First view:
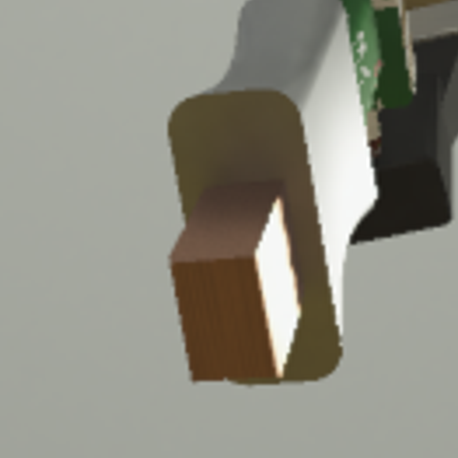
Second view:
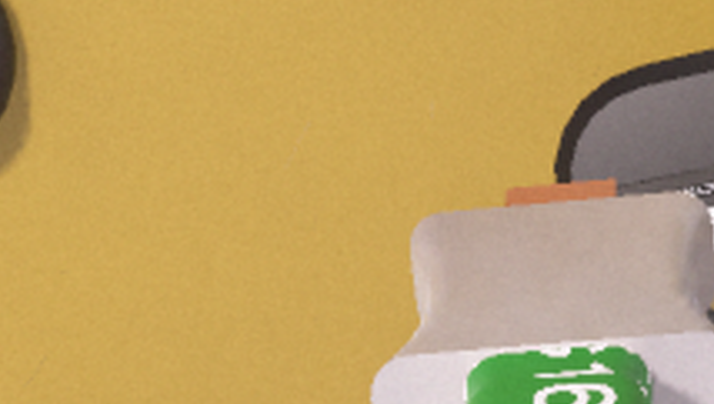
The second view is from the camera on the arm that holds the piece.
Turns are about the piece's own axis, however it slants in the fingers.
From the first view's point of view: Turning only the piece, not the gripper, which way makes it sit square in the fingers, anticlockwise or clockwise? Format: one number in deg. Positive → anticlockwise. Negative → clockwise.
6

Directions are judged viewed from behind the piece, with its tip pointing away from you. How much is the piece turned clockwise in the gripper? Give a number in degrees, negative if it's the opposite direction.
-6

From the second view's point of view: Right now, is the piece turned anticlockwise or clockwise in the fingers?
Anticlockwise
